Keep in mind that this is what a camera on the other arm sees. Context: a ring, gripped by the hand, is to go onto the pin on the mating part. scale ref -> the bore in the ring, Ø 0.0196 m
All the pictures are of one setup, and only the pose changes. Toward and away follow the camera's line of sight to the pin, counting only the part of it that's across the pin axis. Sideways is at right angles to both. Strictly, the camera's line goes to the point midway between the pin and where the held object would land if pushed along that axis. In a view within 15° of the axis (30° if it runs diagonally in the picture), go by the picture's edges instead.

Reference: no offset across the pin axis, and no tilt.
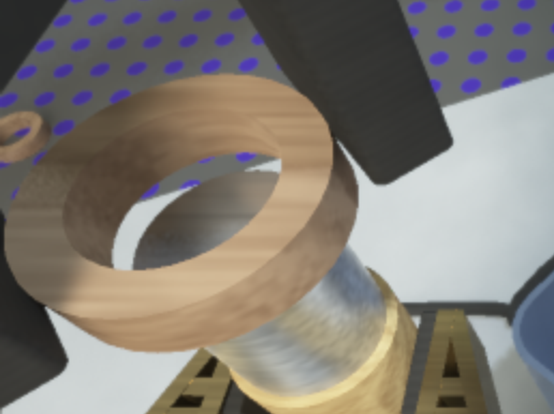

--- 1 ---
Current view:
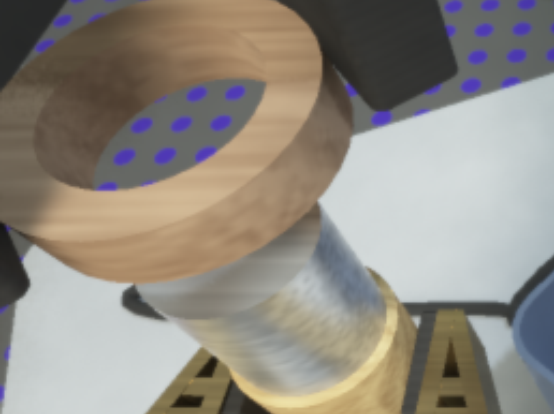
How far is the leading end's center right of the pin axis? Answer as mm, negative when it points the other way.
3.5
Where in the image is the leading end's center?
(200, 152)
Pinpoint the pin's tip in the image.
(229, 239)

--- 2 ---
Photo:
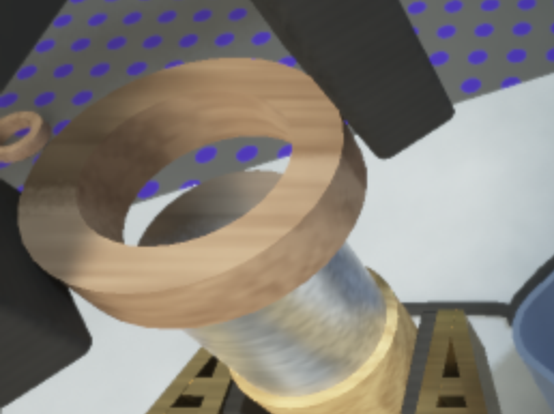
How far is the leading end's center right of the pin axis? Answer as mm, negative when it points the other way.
1.9
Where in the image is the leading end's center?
(224, 205)
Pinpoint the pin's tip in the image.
(229, 239)

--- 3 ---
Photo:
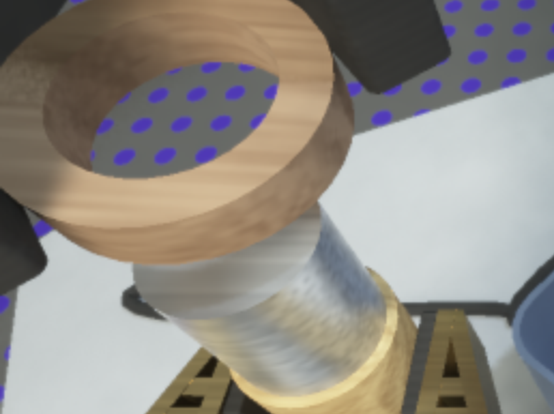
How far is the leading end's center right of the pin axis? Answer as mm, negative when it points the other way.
4.6
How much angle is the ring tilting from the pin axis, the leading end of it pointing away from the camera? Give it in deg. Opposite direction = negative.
7.4
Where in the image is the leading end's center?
(201, 136)
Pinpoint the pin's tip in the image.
(229, 239)

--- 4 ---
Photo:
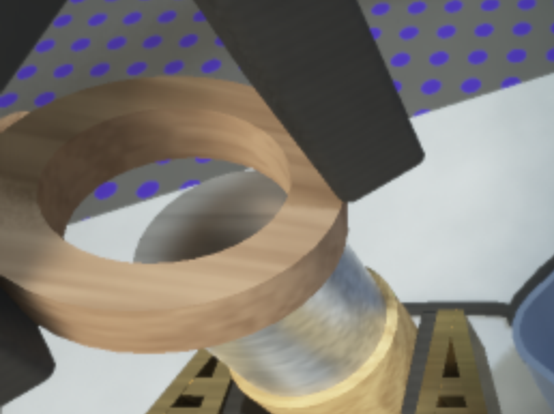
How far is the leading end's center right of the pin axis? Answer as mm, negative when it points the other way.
-2.0
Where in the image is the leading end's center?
(187, 228)
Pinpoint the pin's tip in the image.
(229, 239)

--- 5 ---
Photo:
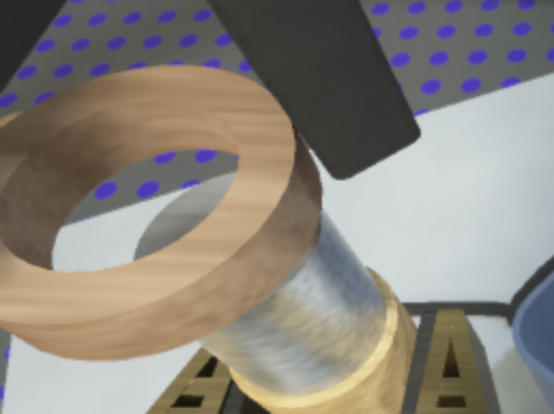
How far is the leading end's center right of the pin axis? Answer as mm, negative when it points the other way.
-3.2
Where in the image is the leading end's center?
(166, 225)
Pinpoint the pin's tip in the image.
(229, 239)

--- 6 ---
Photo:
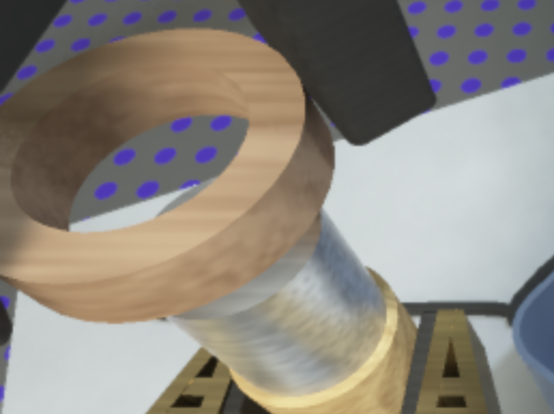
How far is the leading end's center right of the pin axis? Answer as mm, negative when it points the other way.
-0.1
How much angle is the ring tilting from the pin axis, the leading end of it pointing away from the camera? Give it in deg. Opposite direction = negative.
0.1
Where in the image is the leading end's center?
(180, 189)
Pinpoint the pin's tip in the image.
(229, 239)
